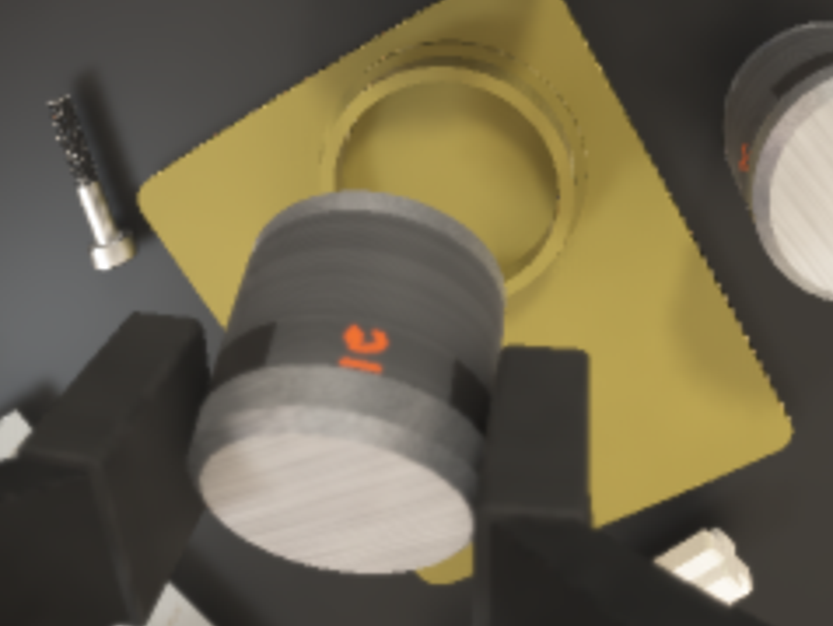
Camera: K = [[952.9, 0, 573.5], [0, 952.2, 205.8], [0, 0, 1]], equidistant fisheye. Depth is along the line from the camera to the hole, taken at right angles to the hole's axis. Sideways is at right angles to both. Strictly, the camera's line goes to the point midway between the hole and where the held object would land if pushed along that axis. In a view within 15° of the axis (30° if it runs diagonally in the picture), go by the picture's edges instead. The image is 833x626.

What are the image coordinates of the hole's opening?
[444, 192]

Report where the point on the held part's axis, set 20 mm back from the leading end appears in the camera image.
[355, 396]

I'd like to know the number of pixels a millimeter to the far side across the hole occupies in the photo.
5.8

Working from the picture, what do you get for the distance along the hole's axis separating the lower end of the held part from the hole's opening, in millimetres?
25.9

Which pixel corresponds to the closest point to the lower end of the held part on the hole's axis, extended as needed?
[417, 261]

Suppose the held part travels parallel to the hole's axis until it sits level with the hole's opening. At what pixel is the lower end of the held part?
[411, 208]

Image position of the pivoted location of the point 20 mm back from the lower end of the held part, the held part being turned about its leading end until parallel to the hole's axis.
[344, 352]

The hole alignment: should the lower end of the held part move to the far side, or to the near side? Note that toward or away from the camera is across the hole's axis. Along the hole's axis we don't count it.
near side

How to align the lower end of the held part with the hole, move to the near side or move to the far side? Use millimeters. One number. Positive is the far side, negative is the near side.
-4.8

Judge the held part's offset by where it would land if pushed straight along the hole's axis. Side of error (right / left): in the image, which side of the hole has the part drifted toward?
Left

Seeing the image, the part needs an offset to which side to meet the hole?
The right

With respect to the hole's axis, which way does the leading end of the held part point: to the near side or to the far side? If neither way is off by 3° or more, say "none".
near side

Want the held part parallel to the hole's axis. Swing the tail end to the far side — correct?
no

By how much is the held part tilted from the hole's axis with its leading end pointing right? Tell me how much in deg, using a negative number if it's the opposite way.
-9

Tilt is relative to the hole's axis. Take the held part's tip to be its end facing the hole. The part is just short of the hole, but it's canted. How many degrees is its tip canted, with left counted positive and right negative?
+9°
